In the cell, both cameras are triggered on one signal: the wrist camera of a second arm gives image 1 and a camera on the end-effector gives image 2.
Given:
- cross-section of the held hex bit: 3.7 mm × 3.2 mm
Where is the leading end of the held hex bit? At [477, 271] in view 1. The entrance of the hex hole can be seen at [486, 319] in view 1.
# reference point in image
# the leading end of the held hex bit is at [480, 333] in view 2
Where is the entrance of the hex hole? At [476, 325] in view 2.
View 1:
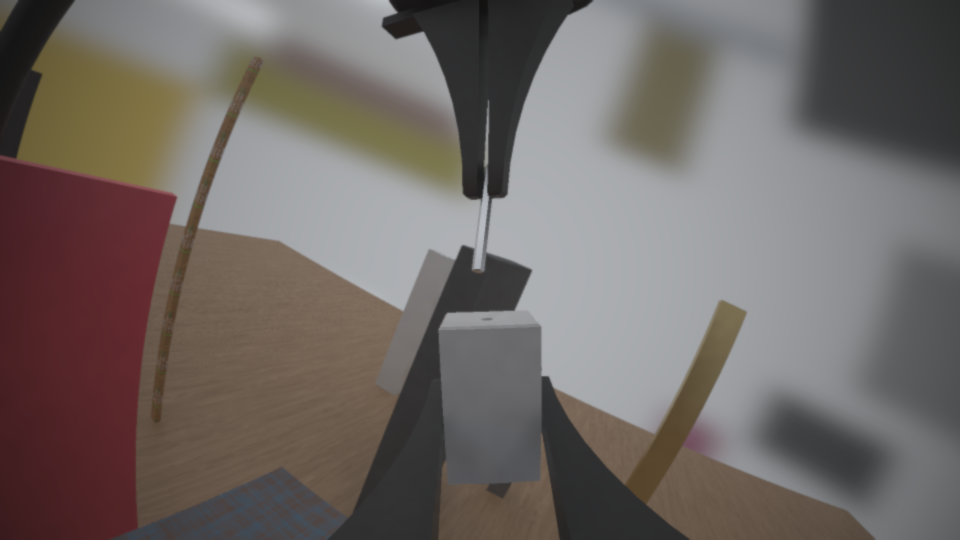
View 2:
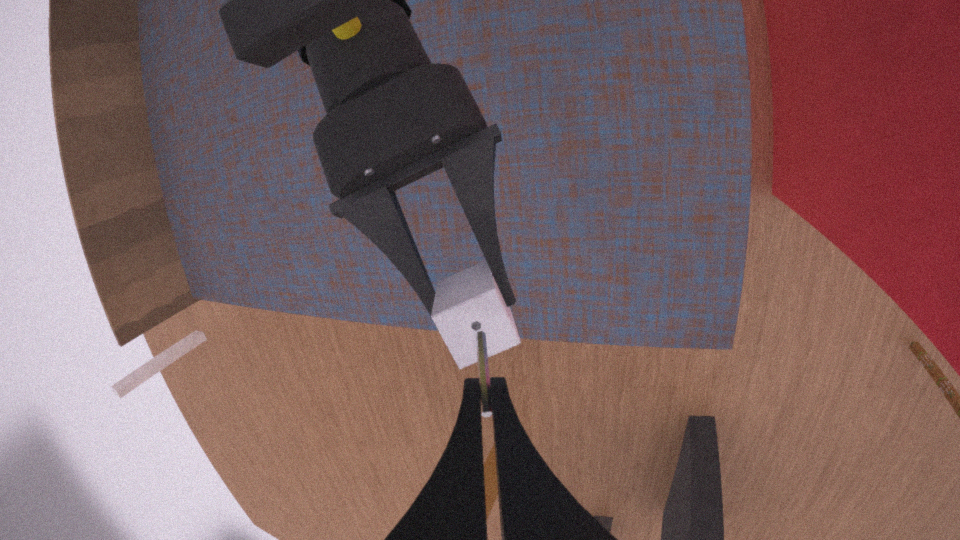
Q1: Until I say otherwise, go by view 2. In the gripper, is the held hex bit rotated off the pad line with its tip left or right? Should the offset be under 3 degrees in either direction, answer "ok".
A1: ok

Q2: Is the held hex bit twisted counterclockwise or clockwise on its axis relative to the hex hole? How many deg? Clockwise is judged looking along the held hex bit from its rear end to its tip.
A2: Can't tell exactly from this view: probably between 32 degrees clockwise and 3 degrees clockwise. I'd look again from closer, or from another side.

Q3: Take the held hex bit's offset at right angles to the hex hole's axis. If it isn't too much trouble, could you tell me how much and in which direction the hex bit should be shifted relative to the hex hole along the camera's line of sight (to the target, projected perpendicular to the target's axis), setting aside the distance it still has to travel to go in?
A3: 3 mm away from the camera

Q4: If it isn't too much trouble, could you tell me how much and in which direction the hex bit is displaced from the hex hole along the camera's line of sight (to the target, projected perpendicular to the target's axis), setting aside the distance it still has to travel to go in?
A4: 3 mm toward the camera

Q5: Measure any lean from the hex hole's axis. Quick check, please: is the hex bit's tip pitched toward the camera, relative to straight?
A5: Yes

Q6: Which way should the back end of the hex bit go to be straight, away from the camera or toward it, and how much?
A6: Toward the camera, 22 degrees.
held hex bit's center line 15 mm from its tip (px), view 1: [483, 224]
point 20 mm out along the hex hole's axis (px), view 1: [484, 253]
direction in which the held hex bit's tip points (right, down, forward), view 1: [-0.11, 0.95, -0.29]
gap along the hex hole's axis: 15 mm
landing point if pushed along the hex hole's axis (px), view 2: [479, 319]
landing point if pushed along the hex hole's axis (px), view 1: [479, 320]

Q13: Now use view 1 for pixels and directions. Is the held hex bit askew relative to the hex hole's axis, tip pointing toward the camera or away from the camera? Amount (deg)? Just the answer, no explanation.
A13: toward, 20 degrees

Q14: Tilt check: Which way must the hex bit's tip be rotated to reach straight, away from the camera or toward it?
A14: The tip must be rotated 20° away from the camera.
